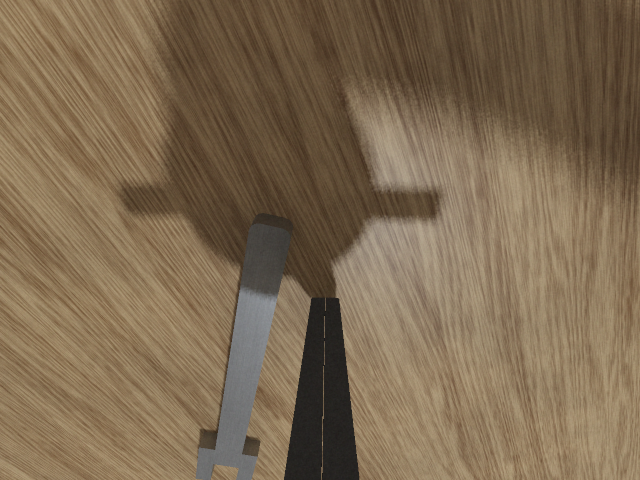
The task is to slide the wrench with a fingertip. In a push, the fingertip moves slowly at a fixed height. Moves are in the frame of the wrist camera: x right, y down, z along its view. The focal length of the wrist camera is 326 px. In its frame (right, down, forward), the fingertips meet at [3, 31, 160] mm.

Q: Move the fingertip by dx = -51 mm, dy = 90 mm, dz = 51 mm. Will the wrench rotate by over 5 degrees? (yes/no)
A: no

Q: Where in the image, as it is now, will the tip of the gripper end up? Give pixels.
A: [244, 426]
